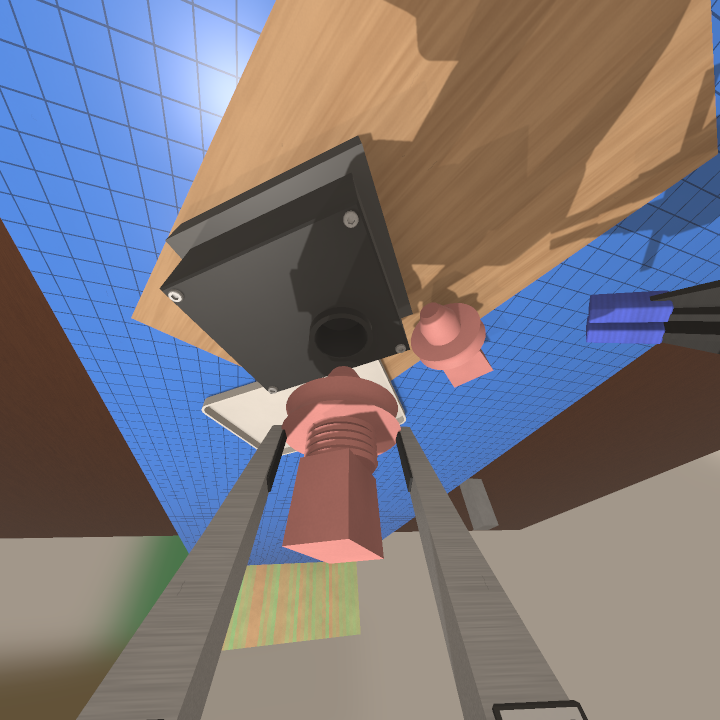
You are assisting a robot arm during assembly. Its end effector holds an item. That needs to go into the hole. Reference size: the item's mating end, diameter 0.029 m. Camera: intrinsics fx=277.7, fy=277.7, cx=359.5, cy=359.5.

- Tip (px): [343, 374]
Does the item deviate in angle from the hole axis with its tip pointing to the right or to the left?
Right
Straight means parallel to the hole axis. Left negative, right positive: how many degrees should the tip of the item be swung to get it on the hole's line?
-4°
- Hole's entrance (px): [341, 339]
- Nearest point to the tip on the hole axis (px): [342, 354]
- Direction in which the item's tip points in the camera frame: [-0.02, -0.71, 0.70]
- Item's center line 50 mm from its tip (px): [340, 456]
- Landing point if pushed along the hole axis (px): [342, 360]
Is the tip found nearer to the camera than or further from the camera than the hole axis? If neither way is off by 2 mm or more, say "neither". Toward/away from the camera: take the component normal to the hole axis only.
Further
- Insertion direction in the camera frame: [-0.08, -0.72, 0.69]
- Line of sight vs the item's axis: 49 deg
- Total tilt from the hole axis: 4 deg
